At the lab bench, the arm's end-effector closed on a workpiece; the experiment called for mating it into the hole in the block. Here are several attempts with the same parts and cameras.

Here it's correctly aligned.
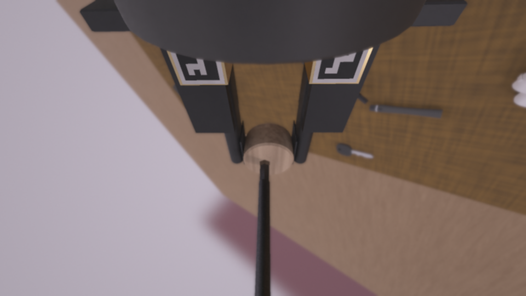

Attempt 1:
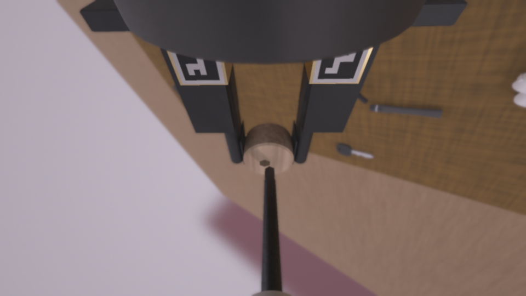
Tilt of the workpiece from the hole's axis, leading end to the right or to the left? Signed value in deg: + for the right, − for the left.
0
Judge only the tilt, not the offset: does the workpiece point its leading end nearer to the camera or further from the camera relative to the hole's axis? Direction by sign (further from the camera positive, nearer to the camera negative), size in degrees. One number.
22
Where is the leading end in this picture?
(269, 170)
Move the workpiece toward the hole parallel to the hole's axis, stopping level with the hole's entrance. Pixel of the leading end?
(269, 163)
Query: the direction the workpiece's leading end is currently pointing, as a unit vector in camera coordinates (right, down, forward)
[0.02, -0.43, 0.90]

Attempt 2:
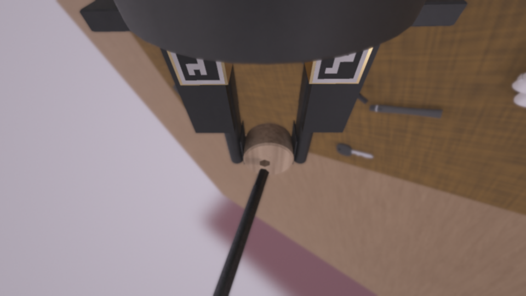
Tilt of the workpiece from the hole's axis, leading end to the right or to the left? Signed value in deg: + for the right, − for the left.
16
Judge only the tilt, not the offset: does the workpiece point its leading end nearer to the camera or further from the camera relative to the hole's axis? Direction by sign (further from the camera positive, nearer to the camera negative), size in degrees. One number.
-6
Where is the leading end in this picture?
(264, 170)
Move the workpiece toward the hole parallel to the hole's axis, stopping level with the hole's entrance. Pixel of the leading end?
(264, 163)
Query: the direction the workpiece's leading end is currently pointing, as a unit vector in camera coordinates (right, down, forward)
[0.30, -0.77, 0.56]

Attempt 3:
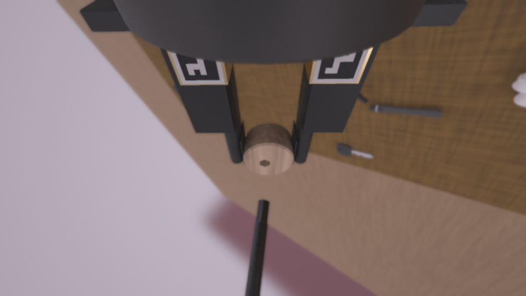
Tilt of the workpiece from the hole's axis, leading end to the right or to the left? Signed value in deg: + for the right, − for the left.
6
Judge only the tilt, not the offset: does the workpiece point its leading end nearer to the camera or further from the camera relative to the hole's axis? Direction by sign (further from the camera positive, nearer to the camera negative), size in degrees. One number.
-12
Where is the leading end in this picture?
(264, 201)
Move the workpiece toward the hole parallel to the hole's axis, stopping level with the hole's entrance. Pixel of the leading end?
(264, 161)
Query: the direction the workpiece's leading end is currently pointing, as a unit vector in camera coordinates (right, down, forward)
[0.13, -0.85, 0.51]

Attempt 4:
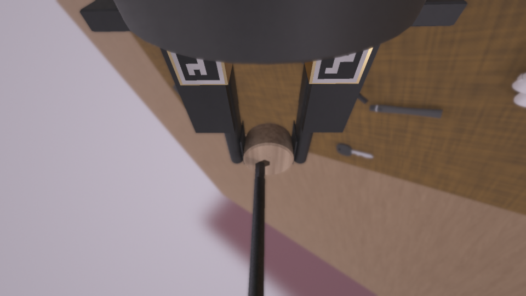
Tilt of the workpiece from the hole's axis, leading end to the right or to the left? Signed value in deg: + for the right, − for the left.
0
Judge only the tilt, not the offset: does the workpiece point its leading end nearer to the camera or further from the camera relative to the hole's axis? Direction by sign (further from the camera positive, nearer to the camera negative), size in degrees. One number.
0
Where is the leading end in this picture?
(260, 164)
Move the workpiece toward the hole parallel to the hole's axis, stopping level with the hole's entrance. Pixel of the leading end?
(260, 164)
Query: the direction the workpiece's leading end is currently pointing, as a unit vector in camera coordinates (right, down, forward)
[0.02, -0.74, 0.68]

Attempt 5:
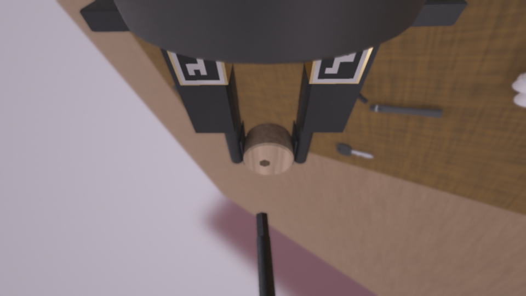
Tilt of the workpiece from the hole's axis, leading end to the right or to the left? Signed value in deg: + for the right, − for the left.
-5
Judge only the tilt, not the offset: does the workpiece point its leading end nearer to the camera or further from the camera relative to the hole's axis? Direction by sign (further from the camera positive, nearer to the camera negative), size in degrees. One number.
0
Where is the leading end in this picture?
(261, 214)
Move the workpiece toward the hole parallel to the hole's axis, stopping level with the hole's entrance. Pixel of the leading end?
(262, 161)
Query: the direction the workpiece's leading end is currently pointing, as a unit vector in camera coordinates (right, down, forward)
[-0.07, -0.74, 0.67]

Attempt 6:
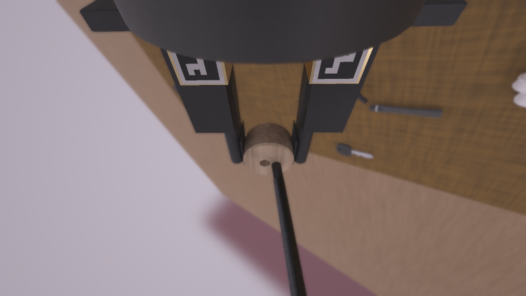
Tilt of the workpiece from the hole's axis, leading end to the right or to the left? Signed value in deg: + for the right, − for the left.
-7
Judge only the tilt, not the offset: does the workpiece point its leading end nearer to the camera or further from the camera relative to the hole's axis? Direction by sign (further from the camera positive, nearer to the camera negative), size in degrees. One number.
-1
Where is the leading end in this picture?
(275, 164)
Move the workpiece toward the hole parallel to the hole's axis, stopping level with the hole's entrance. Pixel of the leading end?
(275, 163)
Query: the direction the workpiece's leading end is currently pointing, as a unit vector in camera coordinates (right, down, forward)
[-0.10, -0.75, 0.66]

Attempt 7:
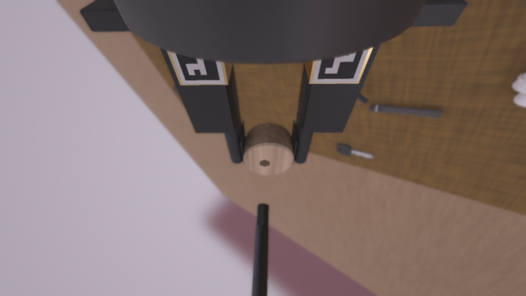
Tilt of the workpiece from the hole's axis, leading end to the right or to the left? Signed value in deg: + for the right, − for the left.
1
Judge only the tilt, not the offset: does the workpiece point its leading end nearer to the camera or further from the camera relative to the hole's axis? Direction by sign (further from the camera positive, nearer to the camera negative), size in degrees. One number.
-6
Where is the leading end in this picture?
(263, 205)
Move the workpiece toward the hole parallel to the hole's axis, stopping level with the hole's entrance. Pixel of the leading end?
(263, 161)
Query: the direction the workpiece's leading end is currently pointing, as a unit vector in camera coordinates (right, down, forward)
[0.04, -0.80, 0.59]
